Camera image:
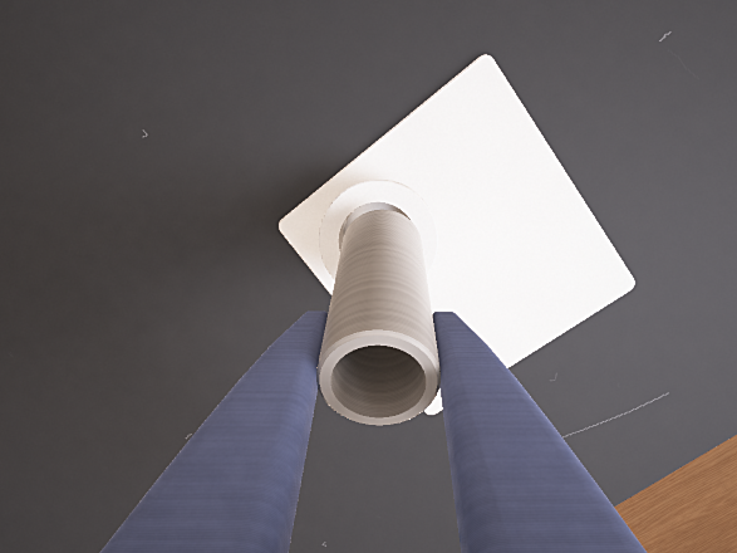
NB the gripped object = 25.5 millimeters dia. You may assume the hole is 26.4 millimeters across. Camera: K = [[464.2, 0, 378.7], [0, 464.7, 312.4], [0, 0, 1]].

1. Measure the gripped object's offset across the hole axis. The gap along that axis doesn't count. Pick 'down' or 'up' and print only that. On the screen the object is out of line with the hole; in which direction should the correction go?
up
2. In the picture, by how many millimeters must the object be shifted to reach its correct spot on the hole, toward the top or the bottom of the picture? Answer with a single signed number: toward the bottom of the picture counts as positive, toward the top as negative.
-1 mm
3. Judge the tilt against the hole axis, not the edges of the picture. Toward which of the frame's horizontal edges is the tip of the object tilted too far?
Toward the top edge
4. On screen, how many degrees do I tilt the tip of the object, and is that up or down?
16°, down
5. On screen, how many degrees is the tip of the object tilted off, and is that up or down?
16°, up
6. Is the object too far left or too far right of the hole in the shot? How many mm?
Right, 2 mm
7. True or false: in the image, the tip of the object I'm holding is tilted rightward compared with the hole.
False
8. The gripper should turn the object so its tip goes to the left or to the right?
So the tip goes to the right.
